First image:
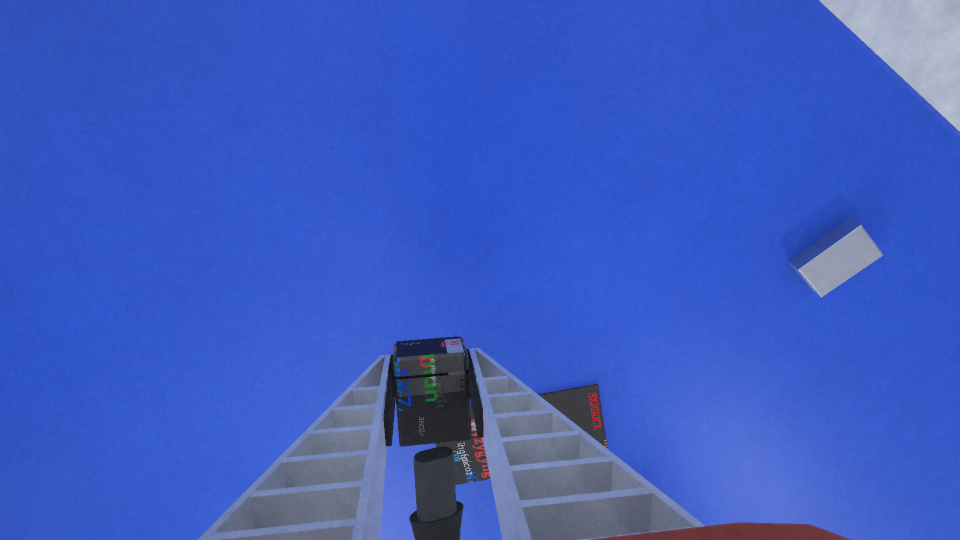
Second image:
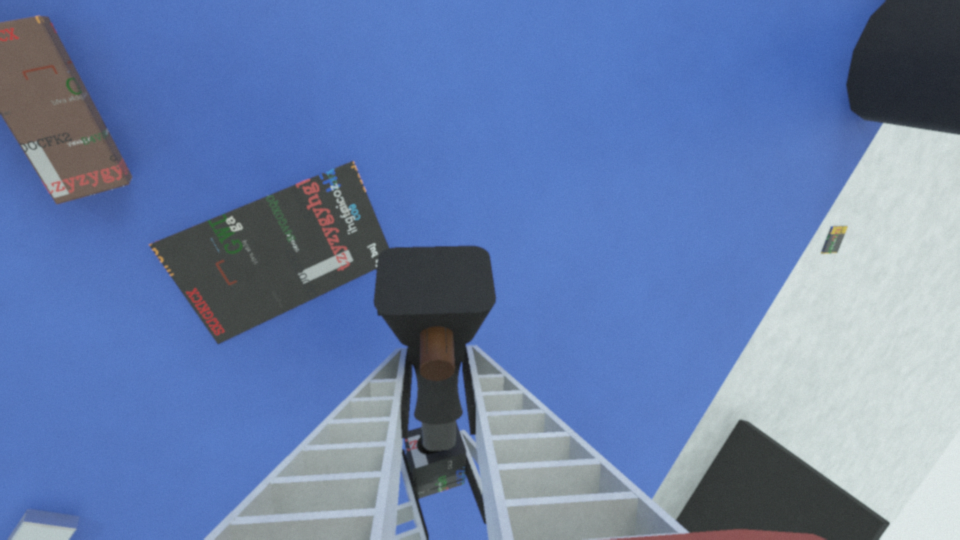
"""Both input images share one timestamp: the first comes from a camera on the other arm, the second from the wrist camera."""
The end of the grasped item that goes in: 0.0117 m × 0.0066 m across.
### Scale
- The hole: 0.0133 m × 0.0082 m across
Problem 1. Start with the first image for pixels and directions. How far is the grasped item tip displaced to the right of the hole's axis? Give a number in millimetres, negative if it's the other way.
-0.8
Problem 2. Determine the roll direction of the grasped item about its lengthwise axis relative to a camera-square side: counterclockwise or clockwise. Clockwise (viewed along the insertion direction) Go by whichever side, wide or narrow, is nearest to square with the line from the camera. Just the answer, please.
clockwise
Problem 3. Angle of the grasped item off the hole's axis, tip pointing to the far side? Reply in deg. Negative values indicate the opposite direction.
0
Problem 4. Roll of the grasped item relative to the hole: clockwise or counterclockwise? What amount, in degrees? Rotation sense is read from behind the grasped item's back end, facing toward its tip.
clockwise, 15 deg
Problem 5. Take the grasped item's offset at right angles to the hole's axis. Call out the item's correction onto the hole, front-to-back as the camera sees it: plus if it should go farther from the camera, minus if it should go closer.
+3.6 mm
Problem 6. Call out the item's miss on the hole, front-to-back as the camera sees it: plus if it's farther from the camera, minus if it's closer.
-3.6 mm
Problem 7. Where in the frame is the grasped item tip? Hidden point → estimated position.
(433, 454)
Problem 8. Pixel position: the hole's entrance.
(434, 429)
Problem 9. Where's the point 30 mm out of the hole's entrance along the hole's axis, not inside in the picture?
(440, 521)
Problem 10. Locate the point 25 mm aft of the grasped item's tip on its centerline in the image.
(438, 531)
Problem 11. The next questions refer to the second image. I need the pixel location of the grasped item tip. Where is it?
(439, 442)
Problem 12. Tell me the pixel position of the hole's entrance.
(434, 442)
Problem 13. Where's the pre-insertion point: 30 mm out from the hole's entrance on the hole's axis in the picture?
(432, 394)
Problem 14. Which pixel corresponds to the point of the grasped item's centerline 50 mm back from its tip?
(436, 352)
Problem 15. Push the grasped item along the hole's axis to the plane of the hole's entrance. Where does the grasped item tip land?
(439, 450)
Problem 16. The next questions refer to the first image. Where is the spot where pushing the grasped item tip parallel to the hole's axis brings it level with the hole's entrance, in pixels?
(432, 436)
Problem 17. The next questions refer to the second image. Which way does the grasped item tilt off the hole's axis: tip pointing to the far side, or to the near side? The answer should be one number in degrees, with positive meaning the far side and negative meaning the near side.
0
